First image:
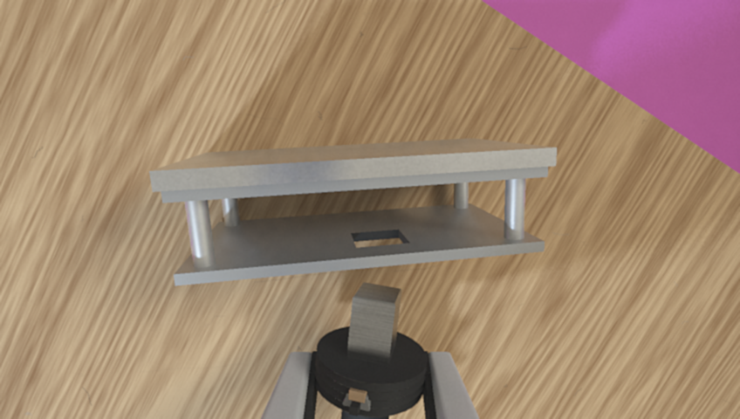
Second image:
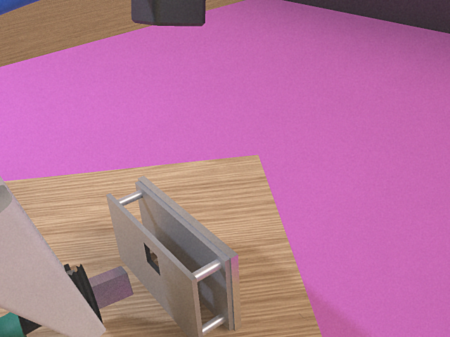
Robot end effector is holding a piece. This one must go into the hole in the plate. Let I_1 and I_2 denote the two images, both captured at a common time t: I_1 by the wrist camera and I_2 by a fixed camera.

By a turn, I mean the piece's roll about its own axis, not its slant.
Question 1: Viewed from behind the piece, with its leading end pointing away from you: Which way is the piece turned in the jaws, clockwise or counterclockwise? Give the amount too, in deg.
Counterclockwise, 12.7 degrees
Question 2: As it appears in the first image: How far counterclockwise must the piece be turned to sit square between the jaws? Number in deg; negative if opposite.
+12.7
